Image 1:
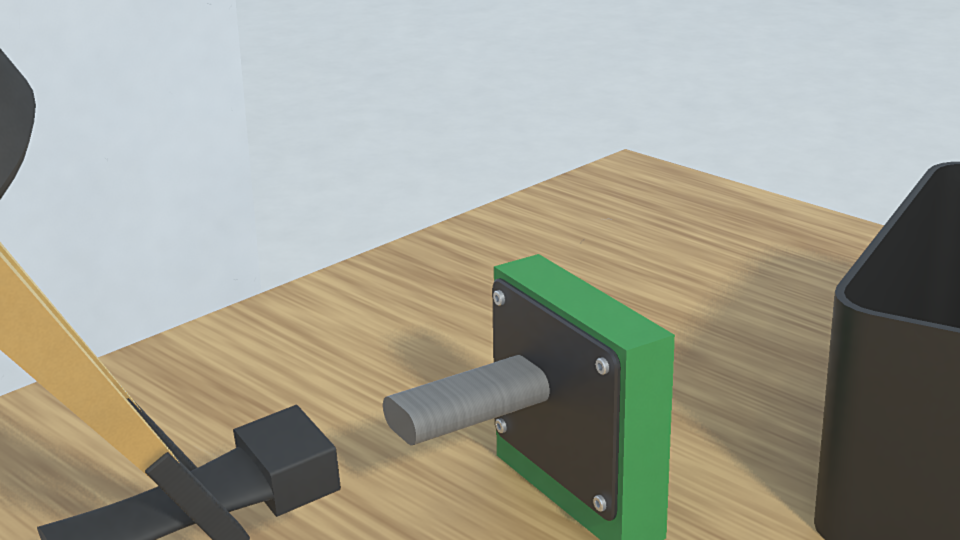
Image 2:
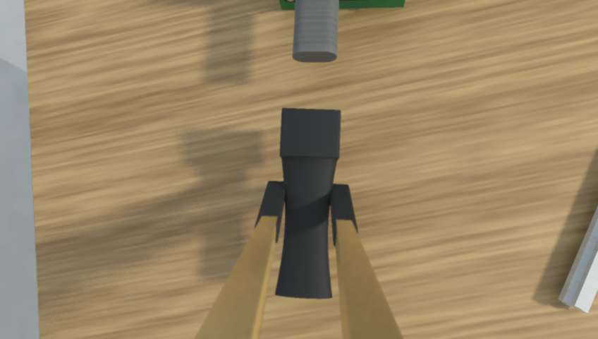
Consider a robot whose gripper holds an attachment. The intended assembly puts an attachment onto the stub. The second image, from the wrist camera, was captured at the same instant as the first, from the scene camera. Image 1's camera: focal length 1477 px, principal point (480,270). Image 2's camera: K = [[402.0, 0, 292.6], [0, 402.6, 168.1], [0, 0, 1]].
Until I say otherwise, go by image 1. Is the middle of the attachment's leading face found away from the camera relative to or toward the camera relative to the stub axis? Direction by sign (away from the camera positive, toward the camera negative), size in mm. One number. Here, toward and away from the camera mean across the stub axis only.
0.3
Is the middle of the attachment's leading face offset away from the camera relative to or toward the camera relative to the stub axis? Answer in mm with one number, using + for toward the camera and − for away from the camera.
-0.3
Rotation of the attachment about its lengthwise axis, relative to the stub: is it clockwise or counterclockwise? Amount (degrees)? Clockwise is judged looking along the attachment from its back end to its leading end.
Clockwise, 5°
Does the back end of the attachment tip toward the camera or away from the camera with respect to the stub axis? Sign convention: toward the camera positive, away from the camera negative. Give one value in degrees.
-3
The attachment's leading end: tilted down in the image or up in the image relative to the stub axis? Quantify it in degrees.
Up, 4°
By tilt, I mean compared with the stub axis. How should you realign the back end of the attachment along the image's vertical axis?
Tilt it up
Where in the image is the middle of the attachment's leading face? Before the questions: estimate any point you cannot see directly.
(318,446)
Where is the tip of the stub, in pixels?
(399,420)
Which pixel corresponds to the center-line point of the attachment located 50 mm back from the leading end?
(150,515)
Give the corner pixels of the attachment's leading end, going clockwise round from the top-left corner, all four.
(296,402), (336,447), (341,491), (302,445)
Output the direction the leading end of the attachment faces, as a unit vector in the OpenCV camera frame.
[0.84, -0.31, 0.44]
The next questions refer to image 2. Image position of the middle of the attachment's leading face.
(311,112)
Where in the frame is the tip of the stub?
(314,57)
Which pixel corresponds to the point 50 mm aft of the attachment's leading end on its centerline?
(306,230)
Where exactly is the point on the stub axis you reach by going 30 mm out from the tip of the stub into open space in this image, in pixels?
(311,122)
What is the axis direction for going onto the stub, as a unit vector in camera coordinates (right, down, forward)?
[0.05, -0.98, 0.17]
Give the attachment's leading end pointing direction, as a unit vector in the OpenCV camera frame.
[0.05, -1.00, 0.09]
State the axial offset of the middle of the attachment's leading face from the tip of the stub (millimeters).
25.6 mm
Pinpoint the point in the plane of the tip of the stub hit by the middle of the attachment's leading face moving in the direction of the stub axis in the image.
(313,57)
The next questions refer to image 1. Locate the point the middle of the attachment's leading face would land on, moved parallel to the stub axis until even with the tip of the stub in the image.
(398,420)
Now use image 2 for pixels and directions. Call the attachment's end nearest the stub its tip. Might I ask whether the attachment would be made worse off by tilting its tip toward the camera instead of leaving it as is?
Yes
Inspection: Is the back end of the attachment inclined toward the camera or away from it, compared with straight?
The back end is inclined 5° away from the camera.
